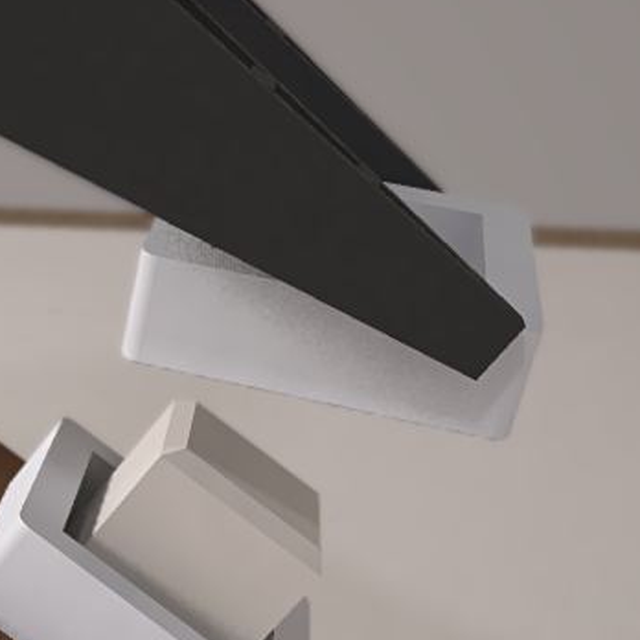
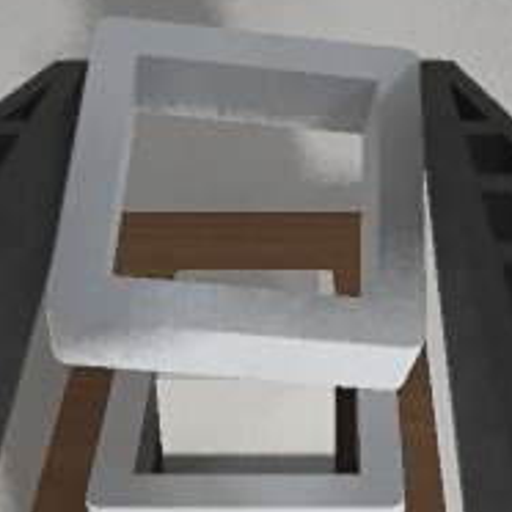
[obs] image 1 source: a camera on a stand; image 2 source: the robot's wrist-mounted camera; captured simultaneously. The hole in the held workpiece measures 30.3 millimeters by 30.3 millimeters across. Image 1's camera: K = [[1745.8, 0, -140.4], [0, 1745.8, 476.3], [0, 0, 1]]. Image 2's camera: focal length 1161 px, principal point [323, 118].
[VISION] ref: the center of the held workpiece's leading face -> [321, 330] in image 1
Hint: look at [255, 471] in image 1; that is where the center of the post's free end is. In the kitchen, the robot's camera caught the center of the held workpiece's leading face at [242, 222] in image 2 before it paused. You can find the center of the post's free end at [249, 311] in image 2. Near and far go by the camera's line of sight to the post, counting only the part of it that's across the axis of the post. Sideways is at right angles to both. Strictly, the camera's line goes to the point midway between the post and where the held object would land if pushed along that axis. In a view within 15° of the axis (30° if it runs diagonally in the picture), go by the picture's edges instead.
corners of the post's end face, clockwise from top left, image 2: [187, 269], [319, 269], [319, 358], [172, 358]
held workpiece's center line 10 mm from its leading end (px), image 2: [249, 181]
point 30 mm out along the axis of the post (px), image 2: [242, 121]
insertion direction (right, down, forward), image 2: [0.00, 0.87, 0.49]
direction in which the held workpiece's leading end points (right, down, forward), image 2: [-0.13, 0.56, 0.82]
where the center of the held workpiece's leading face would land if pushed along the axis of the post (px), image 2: [247, 335]
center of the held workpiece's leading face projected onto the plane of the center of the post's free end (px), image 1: [222, 446]
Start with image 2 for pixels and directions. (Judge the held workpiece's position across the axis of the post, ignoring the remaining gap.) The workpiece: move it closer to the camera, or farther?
Farther
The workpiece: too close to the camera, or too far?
Too close
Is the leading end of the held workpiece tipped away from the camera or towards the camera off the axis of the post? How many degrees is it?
27° away
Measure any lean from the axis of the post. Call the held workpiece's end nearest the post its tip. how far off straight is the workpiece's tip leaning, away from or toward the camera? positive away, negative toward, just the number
+27°
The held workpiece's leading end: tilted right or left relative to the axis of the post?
left
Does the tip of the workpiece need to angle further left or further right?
Further right
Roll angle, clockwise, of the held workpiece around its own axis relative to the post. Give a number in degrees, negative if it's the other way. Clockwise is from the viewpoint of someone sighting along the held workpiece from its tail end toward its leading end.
0
